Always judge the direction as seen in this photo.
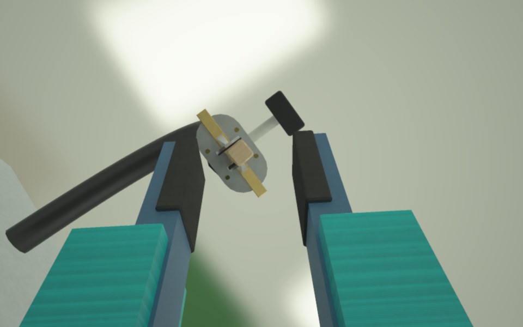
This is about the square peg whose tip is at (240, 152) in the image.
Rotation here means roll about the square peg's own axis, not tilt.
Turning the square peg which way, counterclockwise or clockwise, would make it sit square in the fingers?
clockwise
